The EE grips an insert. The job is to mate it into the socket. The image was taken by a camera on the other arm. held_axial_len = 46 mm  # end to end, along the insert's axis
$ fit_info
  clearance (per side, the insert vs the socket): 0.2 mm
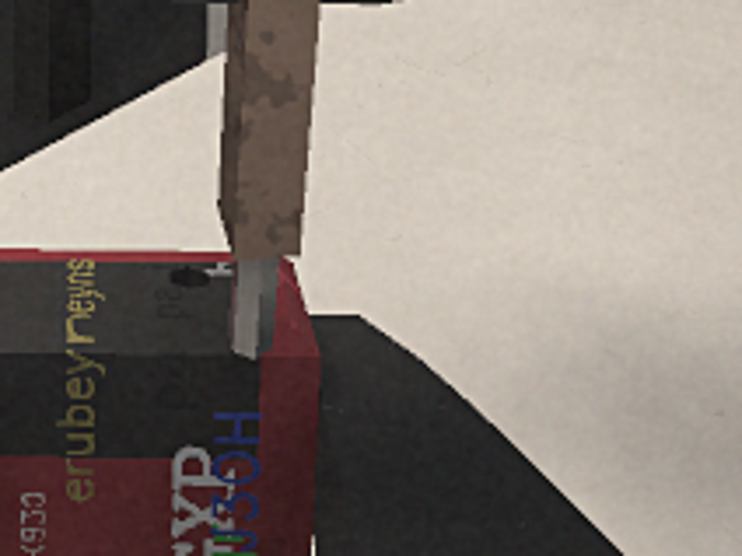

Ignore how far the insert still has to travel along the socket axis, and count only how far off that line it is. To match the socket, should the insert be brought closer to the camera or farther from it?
Farther
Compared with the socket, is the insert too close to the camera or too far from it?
Too close
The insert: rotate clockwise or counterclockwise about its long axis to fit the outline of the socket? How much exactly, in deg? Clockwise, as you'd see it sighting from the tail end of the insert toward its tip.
Unclear from this view: probably between 21° clockwise and 14° counterclockwise. I'd look again from closer, or from another side.
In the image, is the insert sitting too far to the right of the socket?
Yes
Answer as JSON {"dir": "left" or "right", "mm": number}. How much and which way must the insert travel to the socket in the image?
{"dir": "left", "mm": 5.5}
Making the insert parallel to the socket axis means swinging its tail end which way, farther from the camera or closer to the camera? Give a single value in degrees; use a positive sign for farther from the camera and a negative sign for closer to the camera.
13
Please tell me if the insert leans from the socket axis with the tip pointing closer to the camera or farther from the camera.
farther
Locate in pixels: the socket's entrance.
x=190, y=277
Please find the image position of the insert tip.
x=250, y=344
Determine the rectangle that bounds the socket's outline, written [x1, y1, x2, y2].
[170, 266, 210, 287]
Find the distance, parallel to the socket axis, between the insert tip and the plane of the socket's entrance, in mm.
2.5 mm
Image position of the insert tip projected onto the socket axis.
x=190, y=252
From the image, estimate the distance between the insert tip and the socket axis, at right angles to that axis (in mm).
16.3 mm
